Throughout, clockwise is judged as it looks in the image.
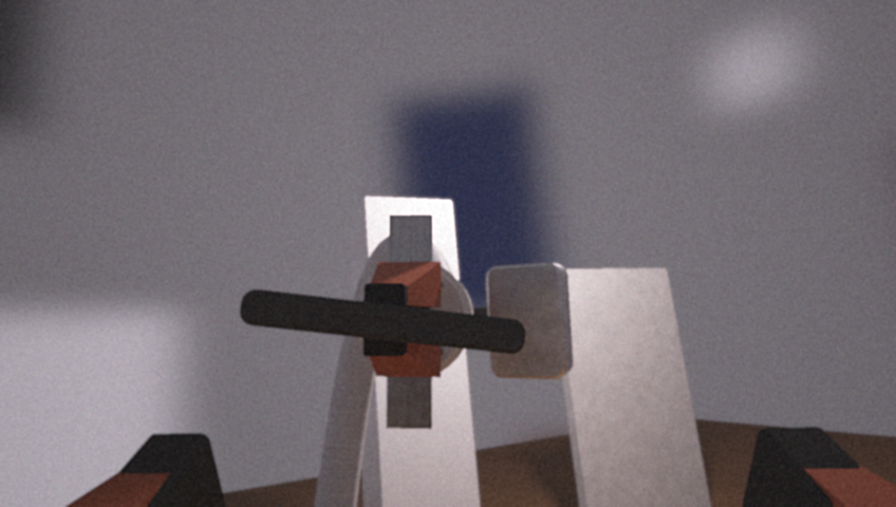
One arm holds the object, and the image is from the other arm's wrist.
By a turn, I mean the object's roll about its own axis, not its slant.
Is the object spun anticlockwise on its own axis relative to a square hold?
No
